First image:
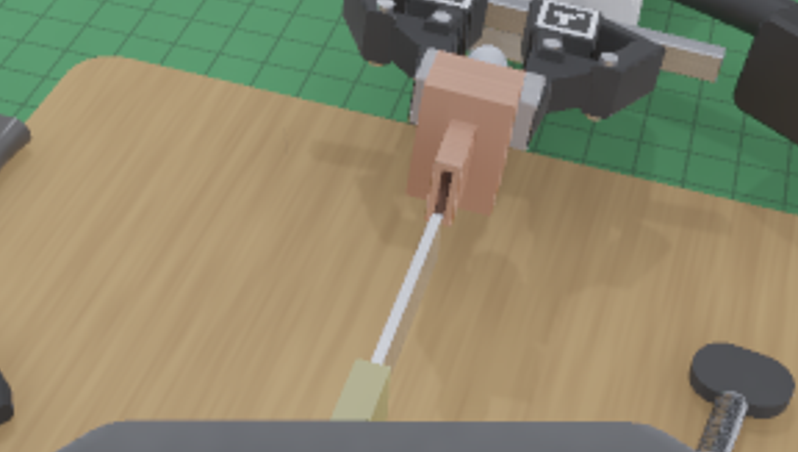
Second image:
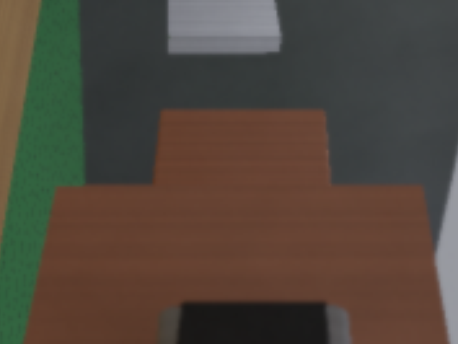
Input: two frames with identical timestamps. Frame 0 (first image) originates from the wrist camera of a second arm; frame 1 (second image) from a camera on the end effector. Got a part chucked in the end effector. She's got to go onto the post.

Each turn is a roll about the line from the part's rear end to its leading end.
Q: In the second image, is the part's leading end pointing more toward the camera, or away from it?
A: away

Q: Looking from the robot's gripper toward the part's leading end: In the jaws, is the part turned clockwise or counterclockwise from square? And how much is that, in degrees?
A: 0 deg
